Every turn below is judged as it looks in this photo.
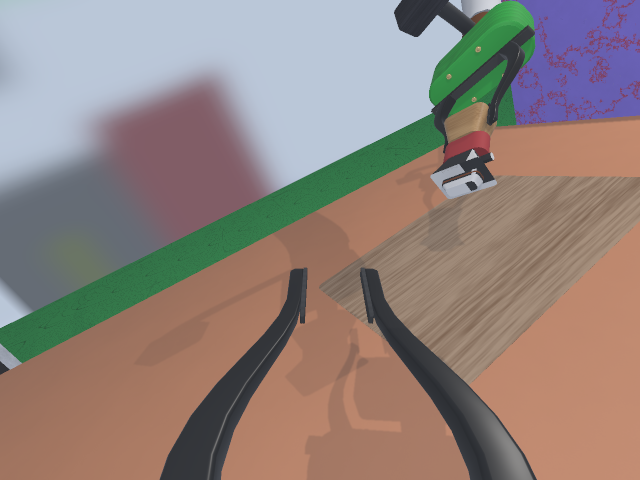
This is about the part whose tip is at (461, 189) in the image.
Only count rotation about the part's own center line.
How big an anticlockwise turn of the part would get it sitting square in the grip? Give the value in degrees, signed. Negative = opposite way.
13
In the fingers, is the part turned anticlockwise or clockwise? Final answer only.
clockwise
